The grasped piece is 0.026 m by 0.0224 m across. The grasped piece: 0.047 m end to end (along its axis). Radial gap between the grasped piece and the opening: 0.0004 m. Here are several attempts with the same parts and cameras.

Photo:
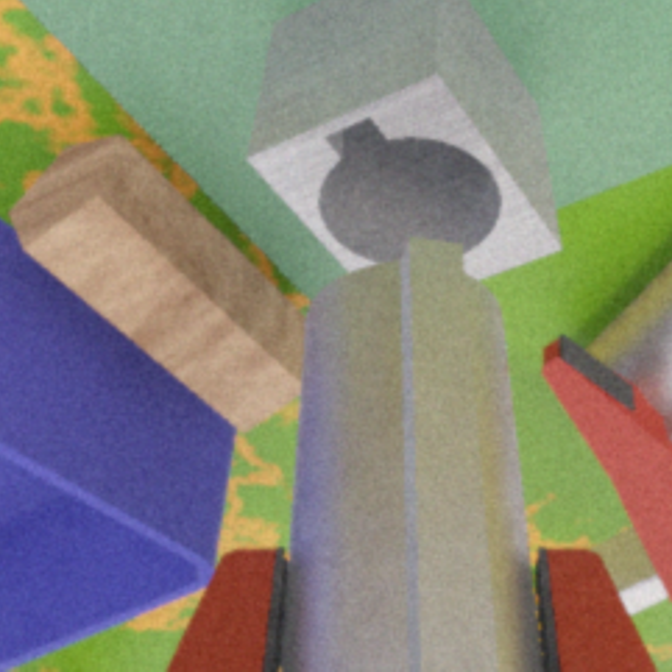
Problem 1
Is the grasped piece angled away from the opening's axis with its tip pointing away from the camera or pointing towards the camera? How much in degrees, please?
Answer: 2° towards
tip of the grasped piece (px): (404, 324)

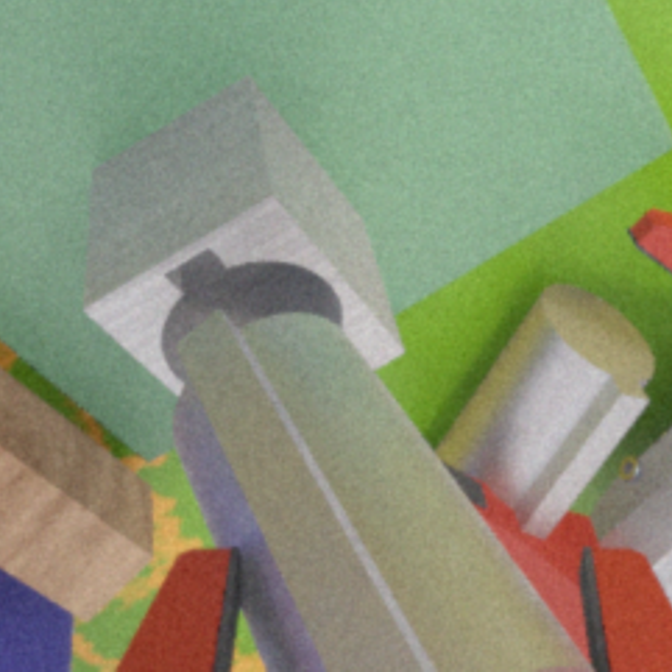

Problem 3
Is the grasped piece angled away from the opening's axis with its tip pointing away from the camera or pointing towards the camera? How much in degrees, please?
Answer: 7° away
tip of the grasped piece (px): (270, 400)

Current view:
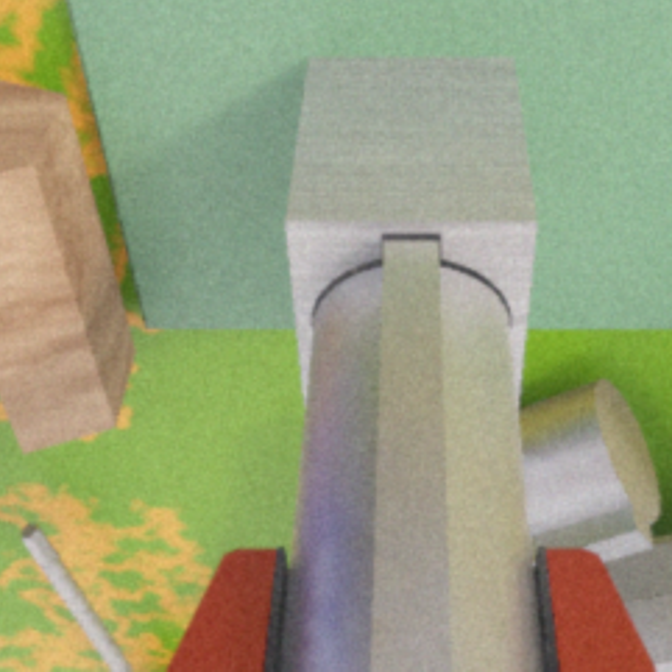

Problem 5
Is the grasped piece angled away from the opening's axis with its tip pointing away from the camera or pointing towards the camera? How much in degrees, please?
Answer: 0°
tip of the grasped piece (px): (411, 330)

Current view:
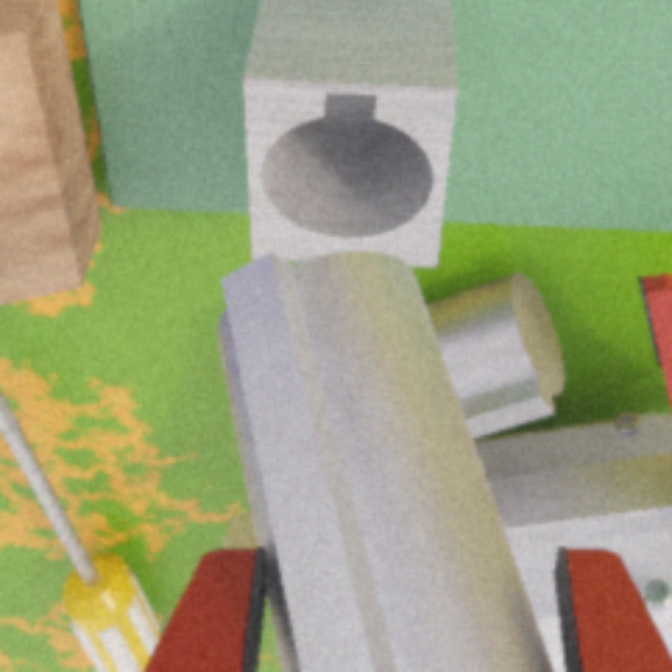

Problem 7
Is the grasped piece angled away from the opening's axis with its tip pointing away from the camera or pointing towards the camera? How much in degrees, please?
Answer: 9° towards
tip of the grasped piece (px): (318, 309)

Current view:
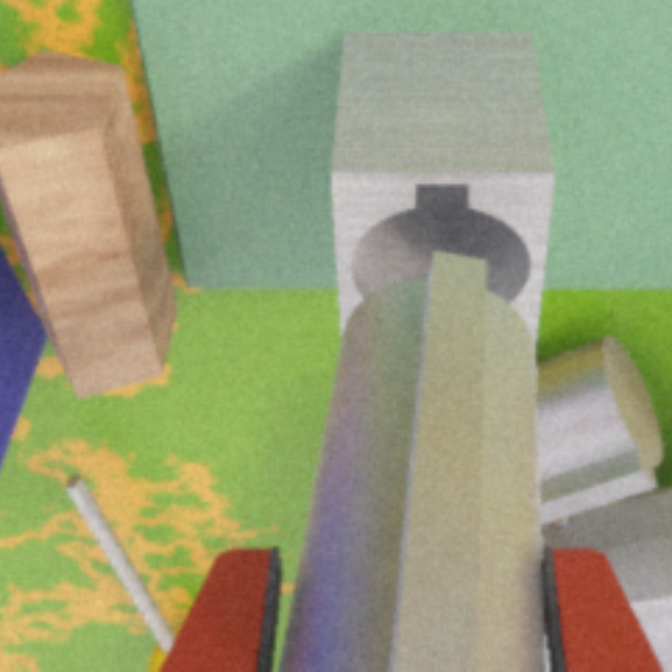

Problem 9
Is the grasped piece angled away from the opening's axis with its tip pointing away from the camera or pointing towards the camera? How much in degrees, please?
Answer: 7° away
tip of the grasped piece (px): (438, 350)

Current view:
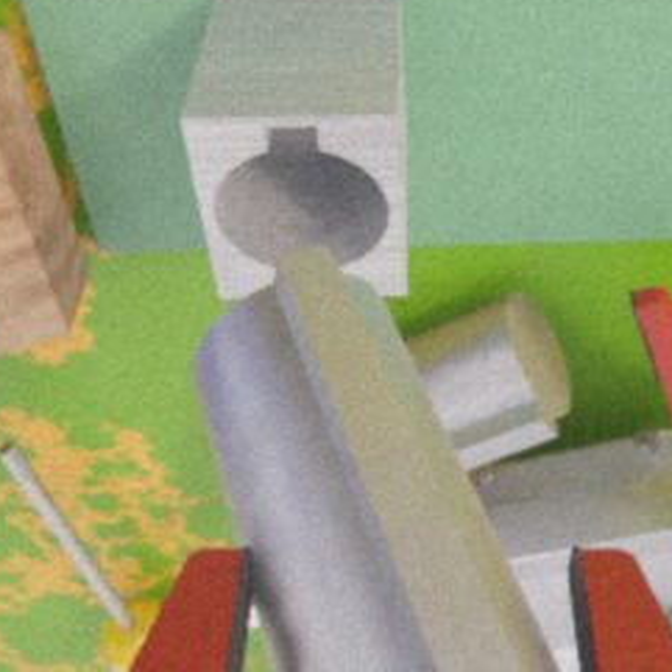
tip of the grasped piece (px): (292, 343)

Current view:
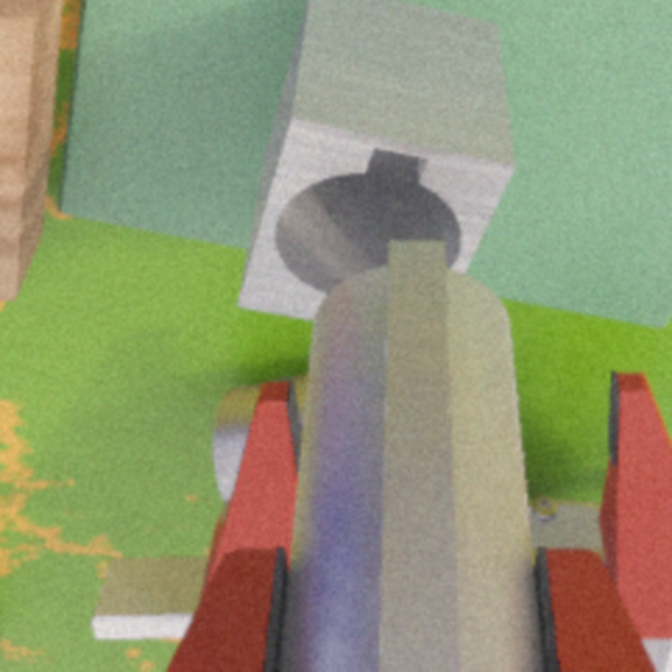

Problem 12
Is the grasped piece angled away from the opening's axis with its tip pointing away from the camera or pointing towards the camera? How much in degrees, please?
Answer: 0°
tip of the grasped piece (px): (411, 330)

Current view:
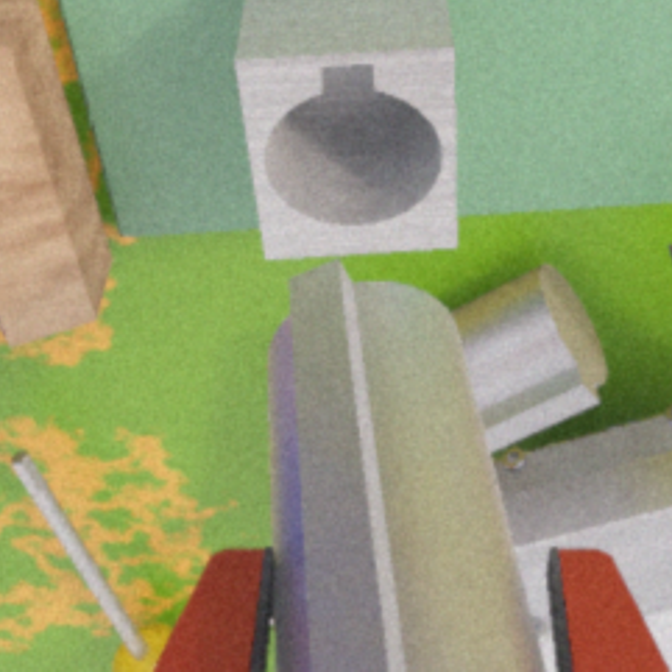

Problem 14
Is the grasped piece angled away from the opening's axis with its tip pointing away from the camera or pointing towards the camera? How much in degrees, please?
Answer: 5° away
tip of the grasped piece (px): (364, 355)
